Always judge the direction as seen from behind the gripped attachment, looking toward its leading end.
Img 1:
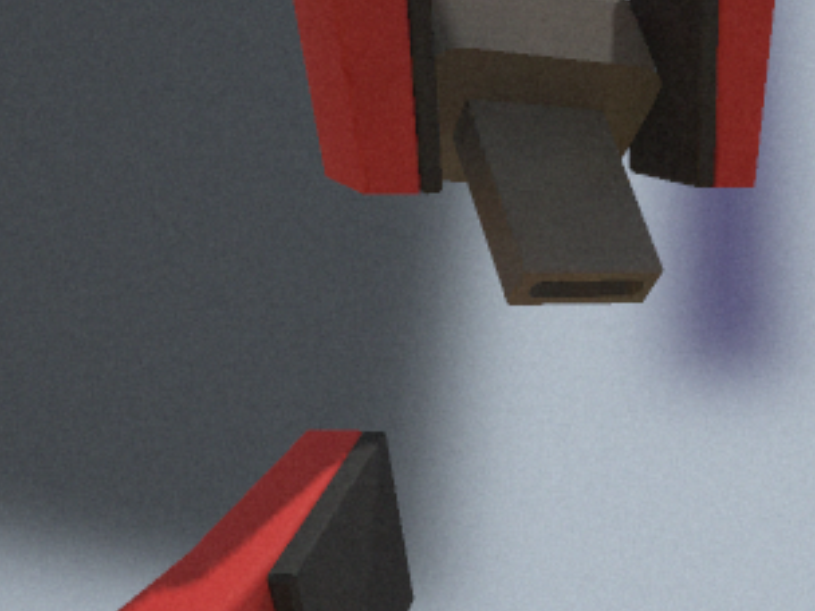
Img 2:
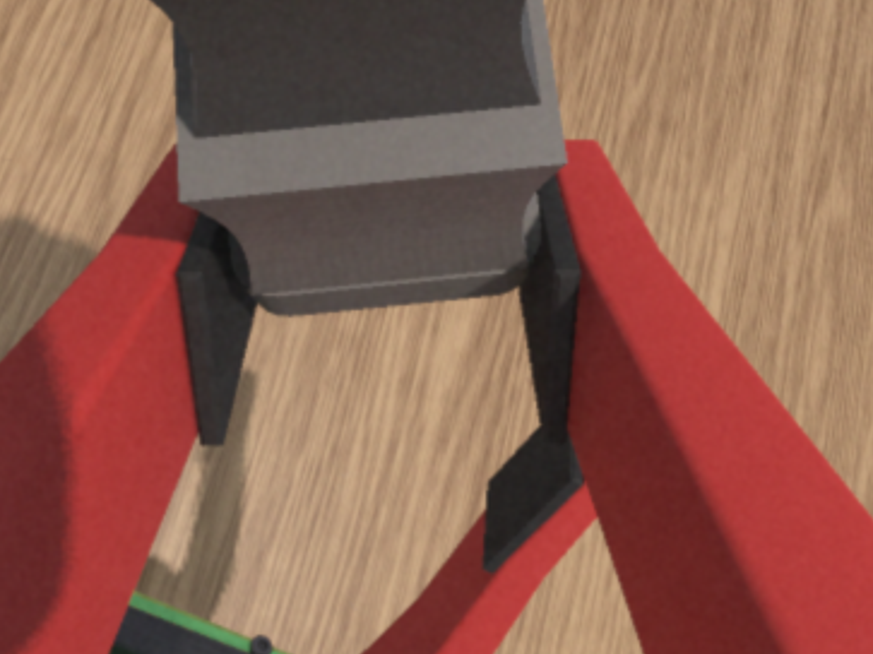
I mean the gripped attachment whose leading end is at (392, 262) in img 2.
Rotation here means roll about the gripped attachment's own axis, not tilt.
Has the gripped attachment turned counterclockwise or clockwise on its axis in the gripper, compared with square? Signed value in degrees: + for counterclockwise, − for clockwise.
5.5
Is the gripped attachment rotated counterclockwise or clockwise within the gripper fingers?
counterclockwise
